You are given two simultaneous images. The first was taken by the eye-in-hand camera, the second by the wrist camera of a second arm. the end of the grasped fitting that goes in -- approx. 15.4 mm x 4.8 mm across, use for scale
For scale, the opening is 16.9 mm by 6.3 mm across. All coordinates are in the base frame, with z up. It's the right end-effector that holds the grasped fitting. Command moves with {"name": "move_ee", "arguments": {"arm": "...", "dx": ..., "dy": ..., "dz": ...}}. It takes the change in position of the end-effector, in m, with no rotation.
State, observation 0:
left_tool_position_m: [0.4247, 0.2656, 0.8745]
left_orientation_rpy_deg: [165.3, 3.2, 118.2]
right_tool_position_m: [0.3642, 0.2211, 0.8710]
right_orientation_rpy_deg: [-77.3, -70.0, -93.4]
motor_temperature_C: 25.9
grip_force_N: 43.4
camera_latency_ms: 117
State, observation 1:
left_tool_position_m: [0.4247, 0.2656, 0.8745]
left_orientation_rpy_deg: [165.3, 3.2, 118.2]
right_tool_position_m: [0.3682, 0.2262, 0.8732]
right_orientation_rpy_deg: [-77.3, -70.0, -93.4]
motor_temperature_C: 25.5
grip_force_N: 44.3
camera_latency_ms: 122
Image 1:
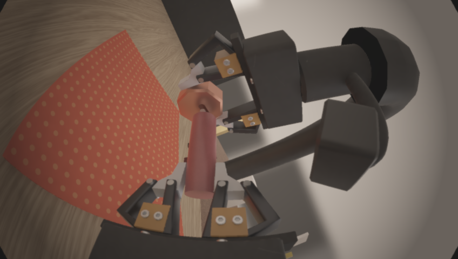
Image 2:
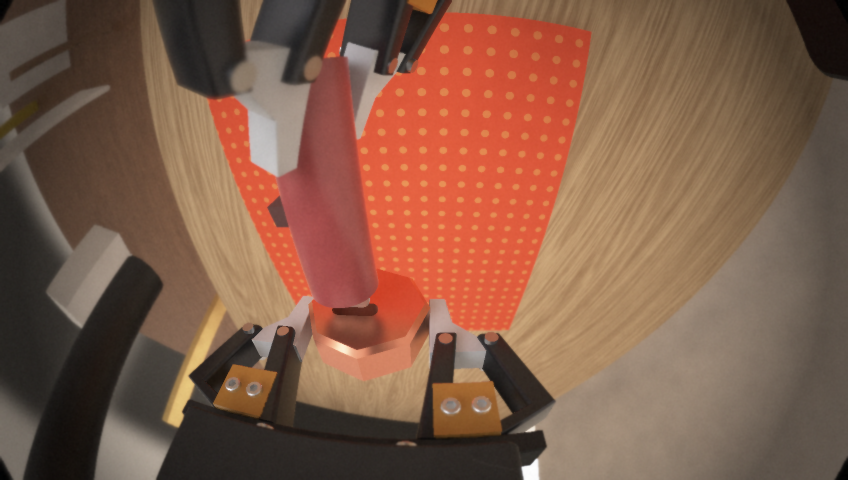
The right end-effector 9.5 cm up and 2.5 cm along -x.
{"name": "move_ee", "arguments": {"arm": "right", "dx": -0.0250, "dy": 0.0000, "dz": 0.0950}}
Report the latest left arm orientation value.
[165.3, 3.2, 118.2]
